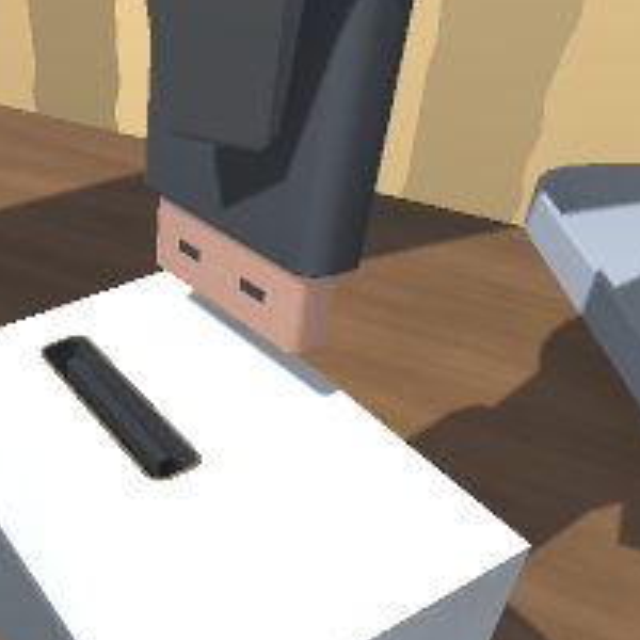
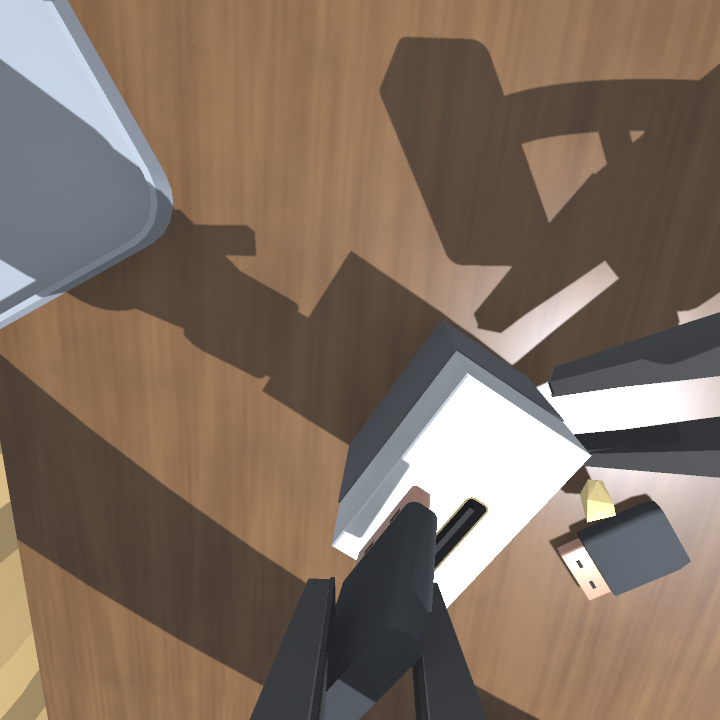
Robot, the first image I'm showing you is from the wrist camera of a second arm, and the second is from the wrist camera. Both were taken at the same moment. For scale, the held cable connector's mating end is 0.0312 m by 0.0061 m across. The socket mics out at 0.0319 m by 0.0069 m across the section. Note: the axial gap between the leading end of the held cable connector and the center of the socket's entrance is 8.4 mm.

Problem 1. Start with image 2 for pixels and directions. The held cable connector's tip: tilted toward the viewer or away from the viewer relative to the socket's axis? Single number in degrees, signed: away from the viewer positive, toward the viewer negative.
1
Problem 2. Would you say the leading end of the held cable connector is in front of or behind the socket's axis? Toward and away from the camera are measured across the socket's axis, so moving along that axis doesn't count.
in front
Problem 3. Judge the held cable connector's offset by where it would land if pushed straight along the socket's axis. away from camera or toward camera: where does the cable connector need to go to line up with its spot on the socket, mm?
away from camera, 12 mm
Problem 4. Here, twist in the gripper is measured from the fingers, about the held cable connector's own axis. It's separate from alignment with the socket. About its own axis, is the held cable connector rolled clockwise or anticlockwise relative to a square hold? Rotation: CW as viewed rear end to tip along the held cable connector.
clockwise
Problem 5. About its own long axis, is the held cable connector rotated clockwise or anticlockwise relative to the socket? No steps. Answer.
anticlockwise
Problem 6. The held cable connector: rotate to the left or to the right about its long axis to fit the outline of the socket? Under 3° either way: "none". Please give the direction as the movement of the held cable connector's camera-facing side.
none
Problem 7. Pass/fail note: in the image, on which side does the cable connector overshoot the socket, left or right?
Left
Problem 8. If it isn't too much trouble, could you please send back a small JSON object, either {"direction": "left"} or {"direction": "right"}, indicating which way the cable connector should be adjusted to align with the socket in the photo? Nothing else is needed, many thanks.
{"direction": "right"}
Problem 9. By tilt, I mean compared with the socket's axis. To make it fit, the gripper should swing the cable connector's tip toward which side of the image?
Left
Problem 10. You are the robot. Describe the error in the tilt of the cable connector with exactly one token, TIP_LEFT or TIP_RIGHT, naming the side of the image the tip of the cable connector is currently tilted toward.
TIP_RIGHT
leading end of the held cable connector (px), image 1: [233, 301]
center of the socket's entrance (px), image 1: [114, 401]
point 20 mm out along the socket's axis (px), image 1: [109, 275]
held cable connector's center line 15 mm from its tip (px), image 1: [245, 196]
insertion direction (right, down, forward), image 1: [0.02, 0.73, 0.68]
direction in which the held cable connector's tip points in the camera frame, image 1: [-0.04, 0.80, 0.59]
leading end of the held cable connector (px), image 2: [393, 525]
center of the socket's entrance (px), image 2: [447, 538]
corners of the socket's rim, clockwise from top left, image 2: [470, 497], [488, 508], [426, 577], [409, 566]
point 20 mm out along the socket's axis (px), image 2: [456, 587]
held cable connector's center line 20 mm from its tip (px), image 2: [383, 575]
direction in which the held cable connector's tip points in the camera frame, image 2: [0.20, -0.29, 0.94]
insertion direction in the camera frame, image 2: [0.07, -0.29, 0.95]
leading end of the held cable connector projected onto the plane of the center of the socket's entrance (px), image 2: [393, 508]
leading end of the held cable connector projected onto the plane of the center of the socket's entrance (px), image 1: [230, 349]
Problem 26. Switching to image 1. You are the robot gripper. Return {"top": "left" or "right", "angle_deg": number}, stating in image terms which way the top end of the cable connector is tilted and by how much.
{"top": "right", "angle_deg": 3}
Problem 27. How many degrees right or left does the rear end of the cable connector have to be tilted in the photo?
3° left.
